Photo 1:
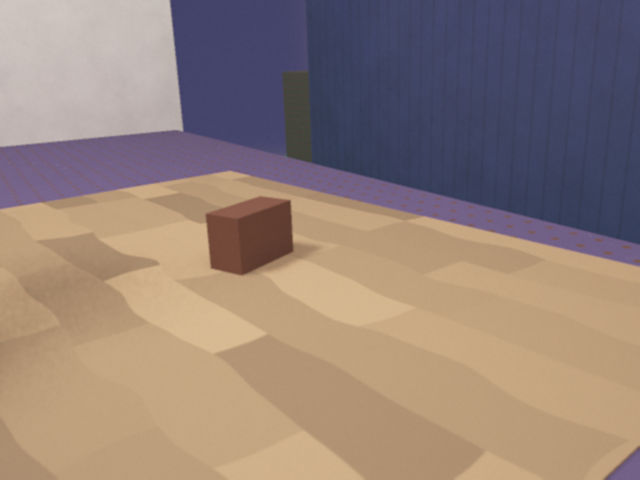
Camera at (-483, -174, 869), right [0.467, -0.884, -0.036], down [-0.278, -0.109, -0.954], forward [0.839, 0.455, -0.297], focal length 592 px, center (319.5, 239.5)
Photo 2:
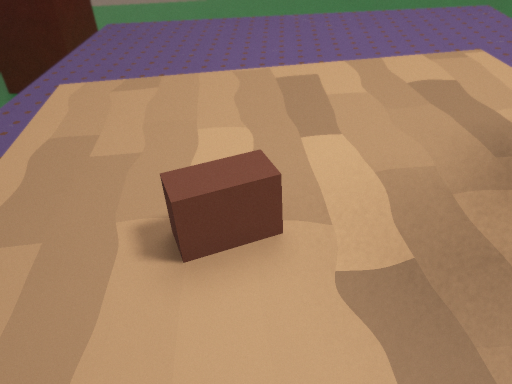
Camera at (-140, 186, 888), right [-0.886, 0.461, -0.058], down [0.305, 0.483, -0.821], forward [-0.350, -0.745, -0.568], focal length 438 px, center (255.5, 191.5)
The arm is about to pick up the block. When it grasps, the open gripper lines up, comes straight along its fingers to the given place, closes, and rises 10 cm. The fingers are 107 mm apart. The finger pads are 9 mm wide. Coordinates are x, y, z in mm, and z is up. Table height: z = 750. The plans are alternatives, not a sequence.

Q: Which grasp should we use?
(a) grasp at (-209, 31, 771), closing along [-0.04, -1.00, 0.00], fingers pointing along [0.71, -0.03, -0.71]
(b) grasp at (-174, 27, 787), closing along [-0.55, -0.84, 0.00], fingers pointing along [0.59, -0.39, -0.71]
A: (a)

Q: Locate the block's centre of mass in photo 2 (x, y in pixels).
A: (223, 204)

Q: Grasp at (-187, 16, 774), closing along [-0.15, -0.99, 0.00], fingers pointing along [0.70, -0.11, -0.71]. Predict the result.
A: It's held firmly, and lifts cleanly.

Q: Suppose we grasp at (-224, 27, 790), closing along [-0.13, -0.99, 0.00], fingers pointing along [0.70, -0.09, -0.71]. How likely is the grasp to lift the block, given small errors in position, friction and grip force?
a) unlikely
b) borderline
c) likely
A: a

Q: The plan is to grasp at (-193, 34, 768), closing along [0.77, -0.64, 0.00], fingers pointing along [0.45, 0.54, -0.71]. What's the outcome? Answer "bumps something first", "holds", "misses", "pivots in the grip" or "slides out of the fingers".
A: holds

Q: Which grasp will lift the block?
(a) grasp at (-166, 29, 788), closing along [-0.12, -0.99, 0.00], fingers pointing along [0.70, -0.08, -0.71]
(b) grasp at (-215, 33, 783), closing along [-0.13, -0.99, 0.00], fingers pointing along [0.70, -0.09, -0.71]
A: (b)

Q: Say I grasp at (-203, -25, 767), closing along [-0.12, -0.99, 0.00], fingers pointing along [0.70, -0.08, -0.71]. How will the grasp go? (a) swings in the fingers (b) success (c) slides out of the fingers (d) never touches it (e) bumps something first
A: e

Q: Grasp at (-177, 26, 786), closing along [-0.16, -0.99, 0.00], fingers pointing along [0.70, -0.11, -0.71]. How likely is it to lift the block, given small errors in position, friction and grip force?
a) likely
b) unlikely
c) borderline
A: c
